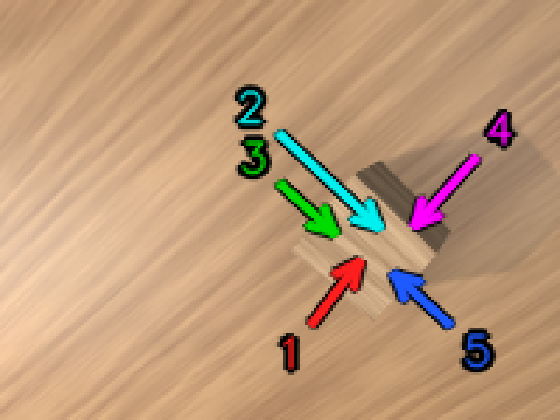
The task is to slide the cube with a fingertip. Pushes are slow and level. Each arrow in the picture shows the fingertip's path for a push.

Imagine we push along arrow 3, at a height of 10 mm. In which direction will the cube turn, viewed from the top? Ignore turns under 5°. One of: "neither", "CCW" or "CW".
CCW
